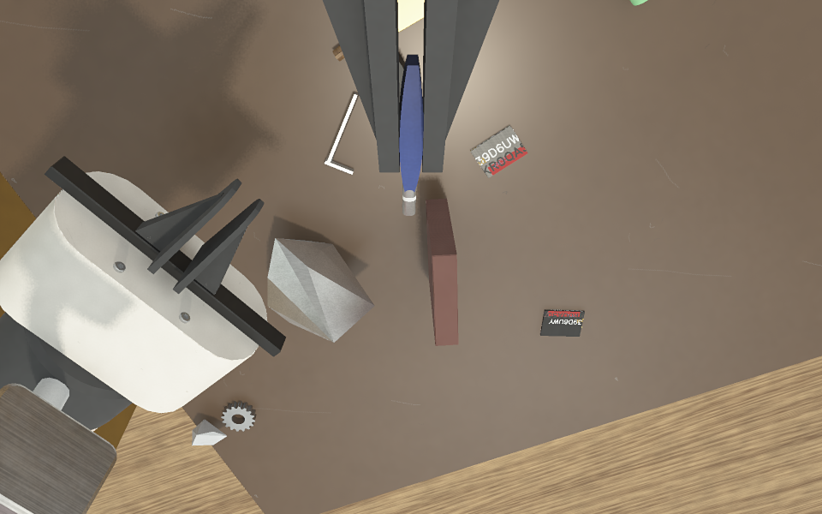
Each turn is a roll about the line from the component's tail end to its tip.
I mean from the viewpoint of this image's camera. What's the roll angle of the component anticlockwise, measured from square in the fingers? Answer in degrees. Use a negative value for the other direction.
+1
